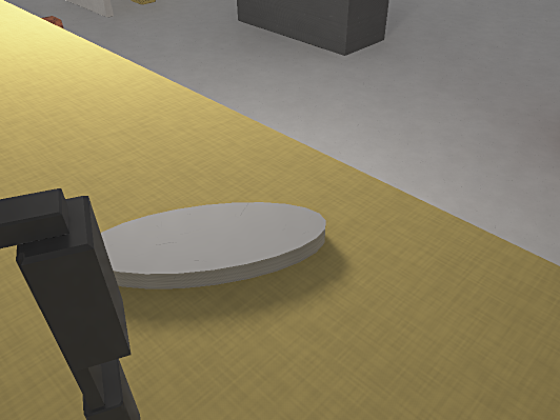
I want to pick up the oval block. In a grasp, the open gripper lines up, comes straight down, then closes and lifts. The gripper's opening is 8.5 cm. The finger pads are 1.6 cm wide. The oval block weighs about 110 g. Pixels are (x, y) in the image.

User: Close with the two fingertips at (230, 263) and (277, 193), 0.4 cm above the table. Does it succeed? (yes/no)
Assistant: no
